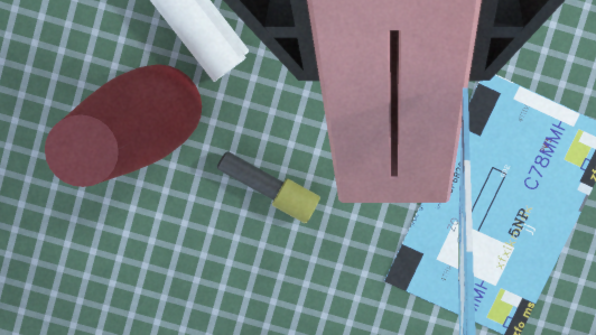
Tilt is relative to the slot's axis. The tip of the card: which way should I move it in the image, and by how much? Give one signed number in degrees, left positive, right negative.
3°
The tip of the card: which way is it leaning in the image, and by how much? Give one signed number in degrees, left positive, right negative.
-3°
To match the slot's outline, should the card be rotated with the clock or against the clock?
with
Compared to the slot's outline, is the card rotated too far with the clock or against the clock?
against
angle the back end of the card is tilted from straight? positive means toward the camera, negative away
+8°
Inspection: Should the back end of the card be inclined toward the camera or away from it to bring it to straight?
The back end should be inclined 8° away from the camera.
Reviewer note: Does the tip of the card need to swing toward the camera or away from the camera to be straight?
The tip needs to swing 8° toward the camera.
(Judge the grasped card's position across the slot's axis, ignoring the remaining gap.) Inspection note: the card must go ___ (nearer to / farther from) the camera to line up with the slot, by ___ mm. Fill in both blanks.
Nearer to, 14.9 mm
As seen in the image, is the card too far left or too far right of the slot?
Too far right
